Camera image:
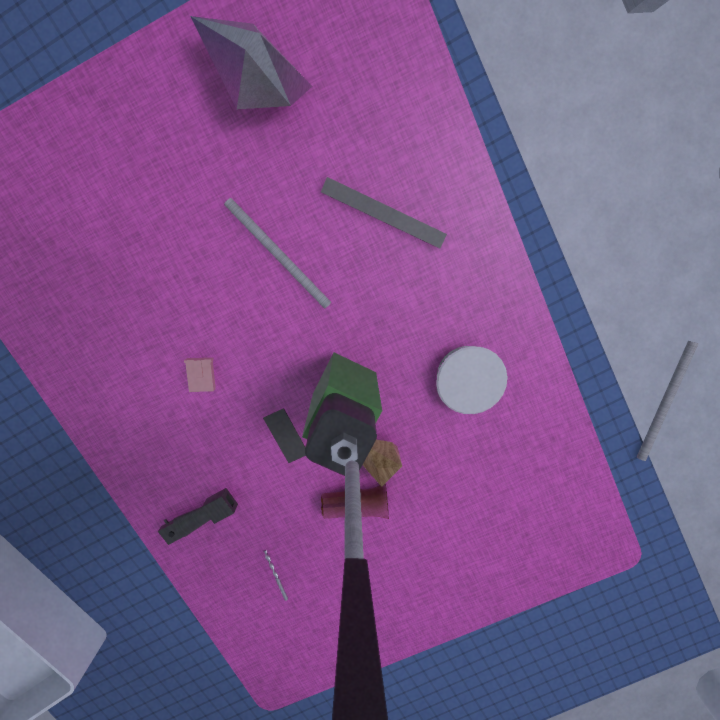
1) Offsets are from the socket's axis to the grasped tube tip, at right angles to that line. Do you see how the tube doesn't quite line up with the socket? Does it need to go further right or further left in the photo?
It needs to go further left.
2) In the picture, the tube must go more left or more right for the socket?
More left
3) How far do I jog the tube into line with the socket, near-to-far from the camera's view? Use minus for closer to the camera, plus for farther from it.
-1.4 mm
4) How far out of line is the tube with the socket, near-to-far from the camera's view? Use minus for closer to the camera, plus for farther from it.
+1.4 mm
